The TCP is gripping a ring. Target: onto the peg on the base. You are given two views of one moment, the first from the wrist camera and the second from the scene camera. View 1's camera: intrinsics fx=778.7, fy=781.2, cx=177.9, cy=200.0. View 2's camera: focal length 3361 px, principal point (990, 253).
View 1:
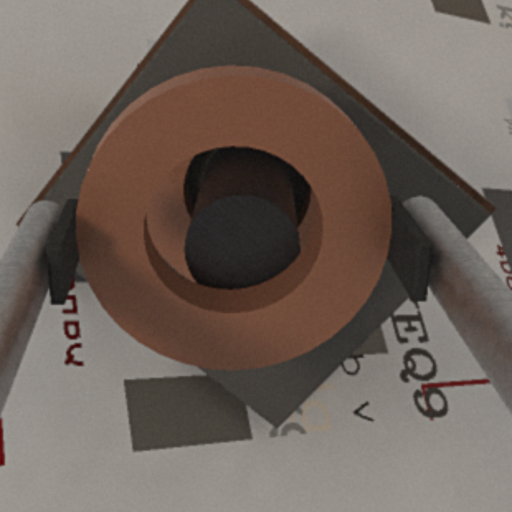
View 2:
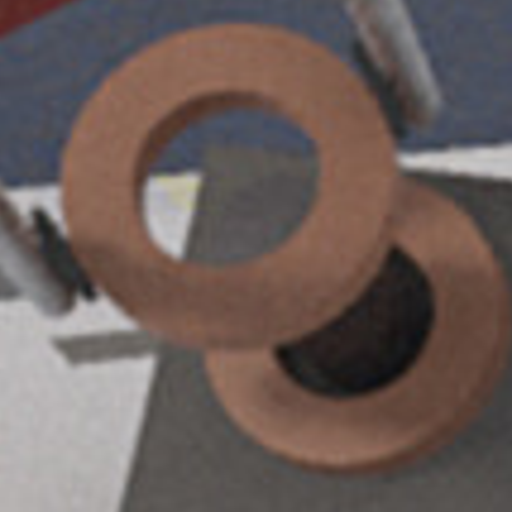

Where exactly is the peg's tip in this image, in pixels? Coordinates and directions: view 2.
(277, 236)

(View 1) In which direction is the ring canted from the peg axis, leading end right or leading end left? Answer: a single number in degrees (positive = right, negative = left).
-6

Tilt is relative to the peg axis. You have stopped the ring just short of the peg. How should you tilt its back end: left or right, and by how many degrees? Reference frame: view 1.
Left, 6°

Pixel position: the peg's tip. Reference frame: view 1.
(242, 251)

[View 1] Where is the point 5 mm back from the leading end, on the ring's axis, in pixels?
(231, 223)

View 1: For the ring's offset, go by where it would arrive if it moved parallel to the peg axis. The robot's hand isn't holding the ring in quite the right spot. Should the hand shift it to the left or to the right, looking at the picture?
It should shift it to the right.

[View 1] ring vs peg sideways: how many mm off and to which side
2.8 mm, left

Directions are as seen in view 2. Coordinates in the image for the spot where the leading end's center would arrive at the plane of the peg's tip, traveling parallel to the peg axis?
(244, 203)

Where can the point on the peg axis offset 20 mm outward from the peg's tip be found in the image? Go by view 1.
(238, 293)

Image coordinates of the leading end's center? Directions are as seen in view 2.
(238, 196)

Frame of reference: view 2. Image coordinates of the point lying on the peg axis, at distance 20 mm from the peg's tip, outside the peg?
(237, 193)

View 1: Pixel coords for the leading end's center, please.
(230, 213)

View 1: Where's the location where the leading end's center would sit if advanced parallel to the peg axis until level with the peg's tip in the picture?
(231, 208)

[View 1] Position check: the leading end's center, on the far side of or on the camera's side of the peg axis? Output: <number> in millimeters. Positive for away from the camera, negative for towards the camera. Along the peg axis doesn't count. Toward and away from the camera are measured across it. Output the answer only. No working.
-7.8

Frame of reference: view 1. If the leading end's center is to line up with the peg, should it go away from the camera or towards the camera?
away

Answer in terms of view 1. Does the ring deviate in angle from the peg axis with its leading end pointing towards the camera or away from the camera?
towards

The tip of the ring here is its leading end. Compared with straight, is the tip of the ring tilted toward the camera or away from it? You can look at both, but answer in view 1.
The tip is tilted 3° toward the camera.

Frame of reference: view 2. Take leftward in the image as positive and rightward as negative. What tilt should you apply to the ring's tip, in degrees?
-6°
